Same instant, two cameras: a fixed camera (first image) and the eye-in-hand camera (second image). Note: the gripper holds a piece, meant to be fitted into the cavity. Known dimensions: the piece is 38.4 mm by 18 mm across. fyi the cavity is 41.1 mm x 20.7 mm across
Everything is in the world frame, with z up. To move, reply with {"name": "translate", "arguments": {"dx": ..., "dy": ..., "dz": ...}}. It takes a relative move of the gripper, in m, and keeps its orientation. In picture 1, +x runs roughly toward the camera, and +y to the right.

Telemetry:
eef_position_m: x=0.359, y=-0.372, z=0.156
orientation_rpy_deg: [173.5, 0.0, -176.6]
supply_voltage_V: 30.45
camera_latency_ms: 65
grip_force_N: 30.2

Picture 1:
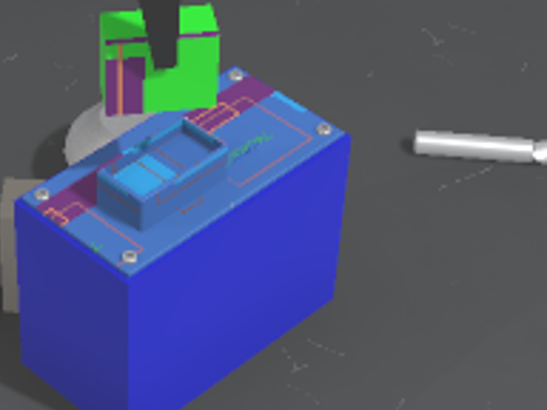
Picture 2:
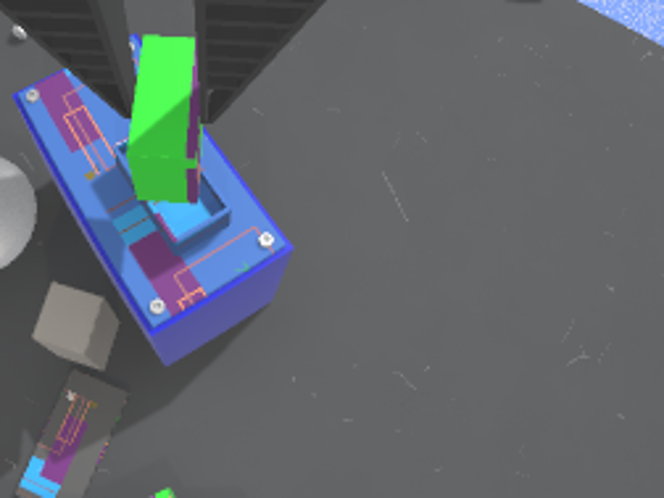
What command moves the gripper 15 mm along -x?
{"name": "translate", "arguments": {"dx": -0.015, "dy": 0.000, "dz": 0.000}}
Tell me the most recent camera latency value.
65 ms
